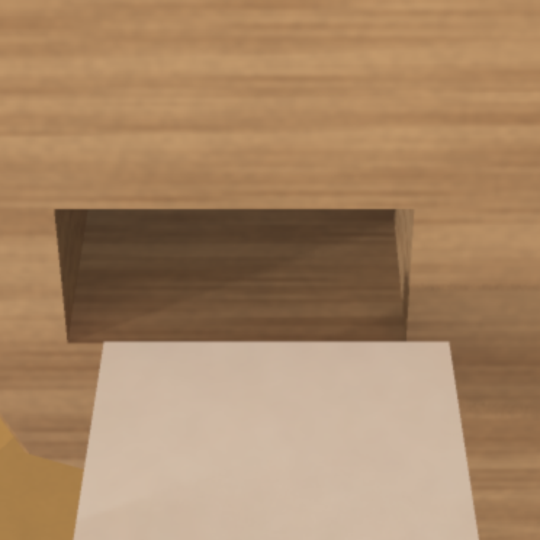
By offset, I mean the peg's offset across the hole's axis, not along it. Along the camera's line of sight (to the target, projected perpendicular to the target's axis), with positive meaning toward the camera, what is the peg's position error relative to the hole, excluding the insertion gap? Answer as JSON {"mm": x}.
{"mm": -3.5}
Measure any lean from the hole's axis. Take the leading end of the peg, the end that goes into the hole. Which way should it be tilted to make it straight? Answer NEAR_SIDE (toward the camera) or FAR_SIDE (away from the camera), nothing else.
NEAR_SIDE
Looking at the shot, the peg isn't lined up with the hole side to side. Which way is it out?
Right
